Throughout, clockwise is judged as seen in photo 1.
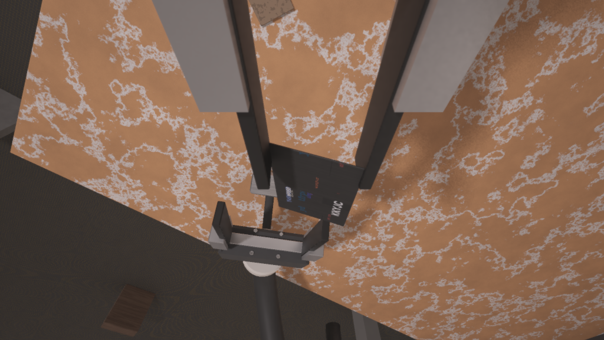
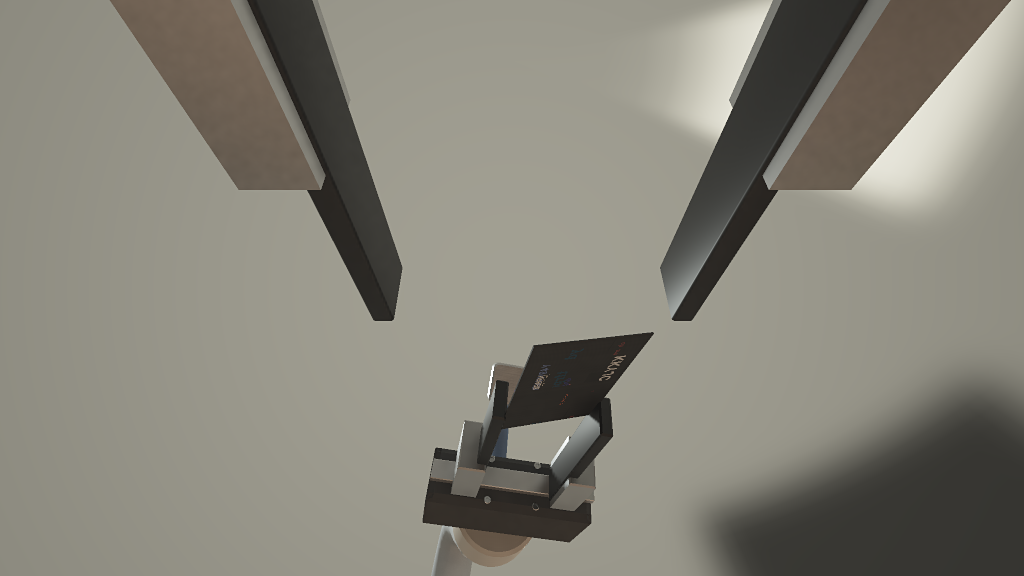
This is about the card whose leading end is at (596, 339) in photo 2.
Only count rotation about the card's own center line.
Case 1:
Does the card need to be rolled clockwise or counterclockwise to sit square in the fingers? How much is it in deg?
counterclockwise, 18°
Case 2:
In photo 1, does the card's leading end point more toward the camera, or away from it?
away
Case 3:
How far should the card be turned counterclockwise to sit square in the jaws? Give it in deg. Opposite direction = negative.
+18
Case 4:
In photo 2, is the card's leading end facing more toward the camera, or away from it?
toward
